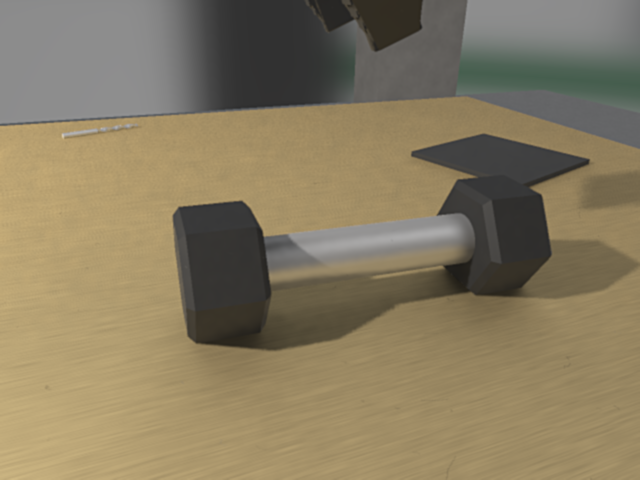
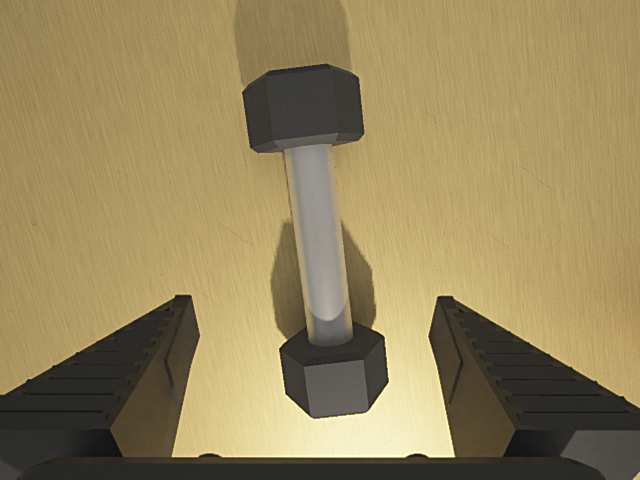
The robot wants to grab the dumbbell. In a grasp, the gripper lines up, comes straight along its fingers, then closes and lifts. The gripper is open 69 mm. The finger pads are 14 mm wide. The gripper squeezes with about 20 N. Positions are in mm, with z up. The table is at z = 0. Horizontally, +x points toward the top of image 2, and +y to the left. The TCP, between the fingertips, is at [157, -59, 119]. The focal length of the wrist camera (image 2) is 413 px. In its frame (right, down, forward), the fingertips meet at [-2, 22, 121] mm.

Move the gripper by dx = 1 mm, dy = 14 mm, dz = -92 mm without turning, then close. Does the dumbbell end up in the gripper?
Yes

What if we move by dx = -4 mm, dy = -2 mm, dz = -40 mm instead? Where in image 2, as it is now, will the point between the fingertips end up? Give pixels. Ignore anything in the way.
[318, 289]

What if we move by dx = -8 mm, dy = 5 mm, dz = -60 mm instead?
[303, 286]

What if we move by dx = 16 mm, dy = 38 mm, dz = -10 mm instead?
[191, 255]

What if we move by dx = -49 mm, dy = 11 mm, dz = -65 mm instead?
[290, 368]

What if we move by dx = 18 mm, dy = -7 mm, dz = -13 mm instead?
[335, 246]

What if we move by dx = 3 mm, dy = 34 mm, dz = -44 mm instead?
[230, 270]

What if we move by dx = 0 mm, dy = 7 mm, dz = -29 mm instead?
[294, 288]
